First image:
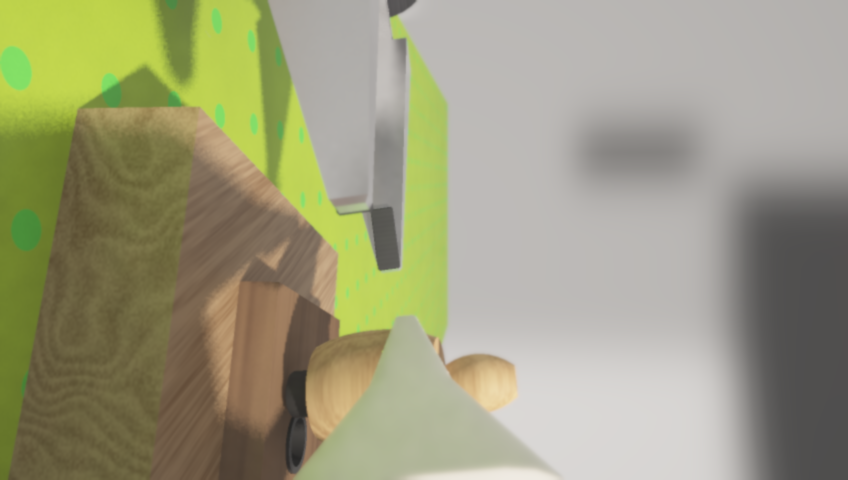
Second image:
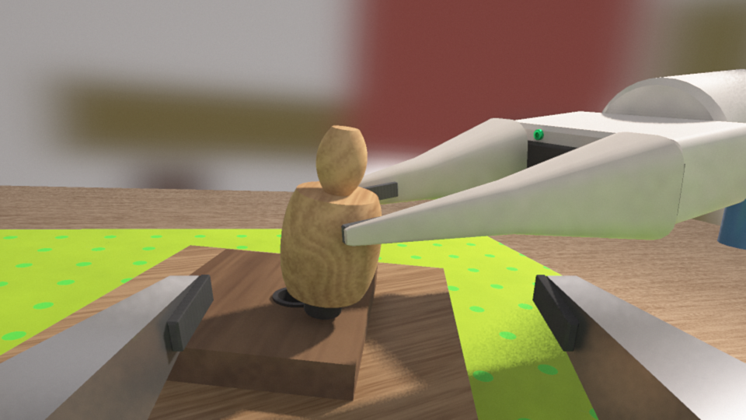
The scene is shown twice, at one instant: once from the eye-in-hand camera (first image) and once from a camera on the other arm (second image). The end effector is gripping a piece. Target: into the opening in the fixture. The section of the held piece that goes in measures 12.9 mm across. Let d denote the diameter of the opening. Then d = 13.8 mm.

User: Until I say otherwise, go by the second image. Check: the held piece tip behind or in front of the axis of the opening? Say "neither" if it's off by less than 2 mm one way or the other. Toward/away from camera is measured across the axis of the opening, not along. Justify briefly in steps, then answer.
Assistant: The second image: tip at (322, 310), opening at (296, 295)
The first image: tip at (293, 394), opening at (298, 442)
Let g be the gap along the axis, d the offset away from the second image's camera, and s the offset to the right in the second image
s ≈ 9.2 mm
In the second image it looks -4.9 mm out along the axis: 0.92 g + 0.38 d - 0.01 s = -4.9
In the first image it looks -12.6 mm across the axis (down is positive): 0.97 d + 0.24 s = -12.6
Solving: g = 1.1 mm, d = -15.3 mm
Final answer: in front
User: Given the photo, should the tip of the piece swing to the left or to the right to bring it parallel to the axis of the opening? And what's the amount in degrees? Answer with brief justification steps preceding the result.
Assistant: Tip at (322, 310)
50 mm back along its center line: (340, 166)
If it were straight, that would be at (330, 163)
The difference has a component of 10.4 px to the right
At about 3.2 px/mm, that's 10.4 / 3.2 = 3.2 mm
Its rear end leans asin(3.2 / 50) = 4° that way, so its tip points to the left
Final answer: right, 4°
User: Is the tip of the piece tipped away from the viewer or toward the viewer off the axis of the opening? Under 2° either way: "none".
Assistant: away
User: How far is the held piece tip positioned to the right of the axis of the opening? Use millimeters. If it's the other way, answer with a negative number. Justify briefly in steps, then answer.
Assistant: Tip at (322, 310), opening at (296, 295)
Gap along the axis ≈ 1.1 mm
Pushed straight in, it lands at (322, 313)
Its miss has a component of 26.2 px to the right
Scale that way ≈ 2.84 px/mm
Offset = 26.2 / 2.84 = 9.2 mm
Final answer: 9.2
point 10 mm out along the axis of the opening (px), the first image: (332, 443)
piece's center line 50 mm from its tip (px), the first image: (471, 383)
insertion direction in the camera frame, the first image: [-0.99, 0.00, 0.10]
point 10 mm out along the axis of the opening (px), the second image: (297, 269)
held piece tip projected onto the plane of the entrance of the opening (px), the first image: (290, 394)
